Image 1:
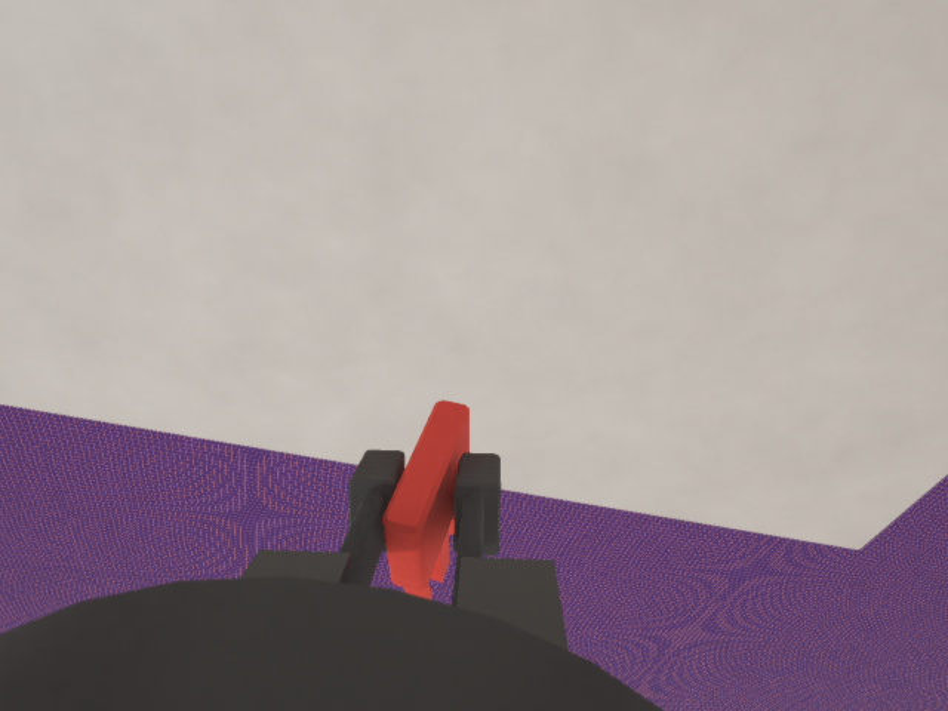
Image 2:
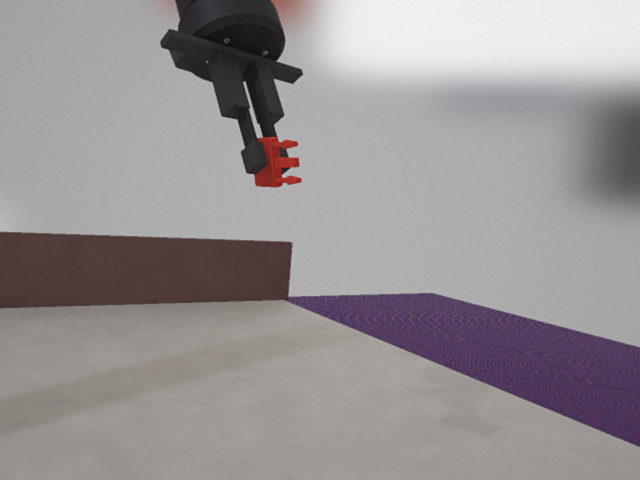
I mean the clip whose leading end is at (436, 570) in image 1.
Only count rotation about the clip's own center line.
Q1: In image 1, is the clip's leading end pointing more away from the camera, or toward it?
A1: Away
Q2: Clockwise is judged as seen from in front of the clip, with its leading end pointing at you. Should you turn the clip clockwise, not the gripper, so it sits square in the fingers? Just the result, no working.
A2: Yes
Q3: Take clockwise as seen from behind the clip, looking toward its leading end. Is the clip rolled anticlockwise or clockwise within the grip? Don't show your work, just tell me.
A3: Clockwise
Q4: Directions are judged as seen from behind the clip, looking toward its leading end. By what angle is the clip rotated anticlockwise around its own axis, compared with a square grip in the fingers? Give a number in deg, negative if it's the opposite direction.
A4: -14
